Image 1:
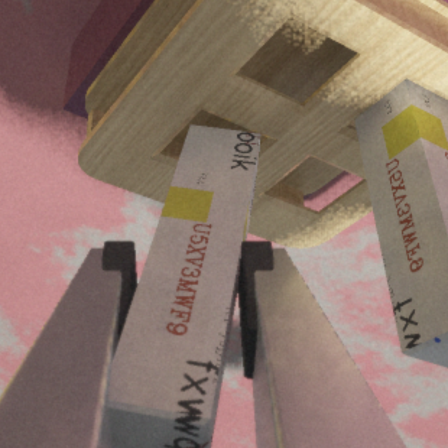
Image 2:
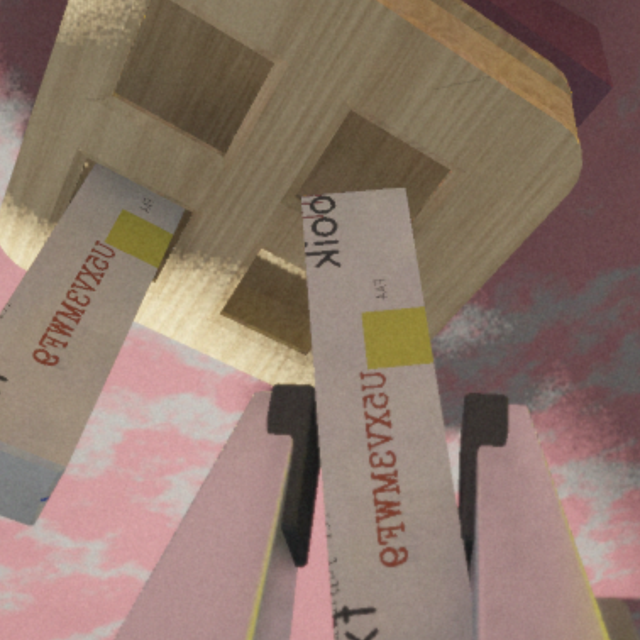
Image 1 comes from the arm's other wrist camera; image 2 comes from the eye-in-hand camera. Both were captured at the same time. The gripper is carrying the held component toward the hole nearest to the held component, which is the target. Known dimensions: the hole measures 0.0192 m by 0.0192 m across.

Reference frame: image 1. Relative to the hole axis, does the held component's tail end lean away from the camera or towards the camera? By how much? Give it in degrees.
towards, 16°
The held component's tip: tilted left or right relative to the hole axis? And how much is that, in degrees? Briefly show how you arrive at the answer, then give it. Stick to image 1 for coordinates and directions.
Tip at (223, 155)
50 mm back along its center line: (184, 320)
If it were straight, that would be at (232, 362)
The difference has a component of 45.9 px left
At about 5.44 px/mm, that's 45.9 / 5.44 = 8.4 mm
Its tail end leans asin(8.4 / 50) = 10° that way, so its tip points right
So: right, 10°
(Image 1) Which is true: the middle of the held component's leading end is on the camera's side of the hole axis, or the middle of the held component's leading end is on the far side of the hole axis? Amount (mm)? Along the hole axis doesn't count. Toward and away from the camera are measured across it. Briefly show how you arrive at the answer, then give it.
Image 1: tip at (223, 155), hole at (213, 149)
Image 2: tip at (354, 222), hole at (371, 188)
Let g be the gap along the axis, d the offset away from image 1's camera, and s the offset to the right in image 1
s ≈ 2.5 mm
In image 1 it looks 1.6 mm out along the axis: 0.78 g + 0.63 d - 0.01 s = 1.6
In image 2 it looks 6.0 mm out along the axis: 0.54 g - 0.82 d + 0.19 s = 6.0
Solving: g = 4.9 mm, d = -3.5 mm
So: camera's side, 3.5 mm
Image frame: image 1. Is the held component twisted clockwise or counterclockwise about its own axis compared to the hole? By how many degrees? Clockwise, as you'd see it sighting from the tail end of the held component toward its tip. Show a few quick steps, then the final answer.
Across its tip, its midline runs from (193, 151) to (255, 159)
Matched to the hole, that would run from (198, 138) to (249, 172)
So it's rolled about 32° counterclockwise
So: counterclockwise, 32°
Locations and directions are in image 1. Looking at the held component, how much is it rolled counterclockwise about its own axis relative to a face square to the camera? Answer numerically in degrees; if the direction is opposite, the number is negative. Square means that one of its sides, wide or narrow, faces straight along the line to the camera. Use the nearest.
8
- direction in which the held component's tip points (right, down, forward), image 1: [0.18, -0.57, 0.80]
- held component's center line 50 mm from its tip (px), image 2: (388, 511)
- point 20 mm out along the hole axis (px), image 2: (358, 261)
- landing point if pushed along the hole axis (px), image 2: (358, 206)
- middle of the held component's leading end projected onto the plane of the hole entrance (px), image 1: (223, 139)
